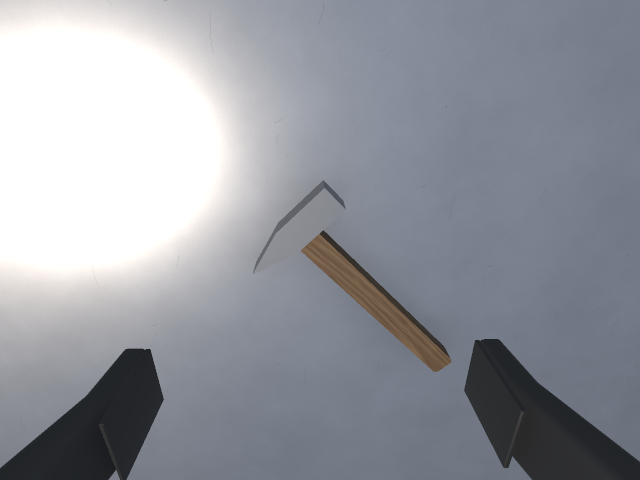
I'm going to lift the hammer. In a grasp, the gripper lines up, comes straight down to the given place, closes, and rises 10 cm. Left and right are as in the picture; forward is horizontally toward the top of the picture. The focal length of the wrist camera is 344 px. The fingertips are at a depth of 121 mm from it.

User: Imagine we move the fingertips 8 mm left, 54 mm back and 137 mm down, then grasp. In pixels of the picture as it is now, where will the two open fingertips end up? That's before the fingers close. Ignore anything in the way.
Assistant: (231, 292) and (371, 289)

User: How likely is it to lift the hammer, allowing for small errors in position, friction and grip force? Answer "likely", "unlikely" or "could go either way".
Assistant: unlikely
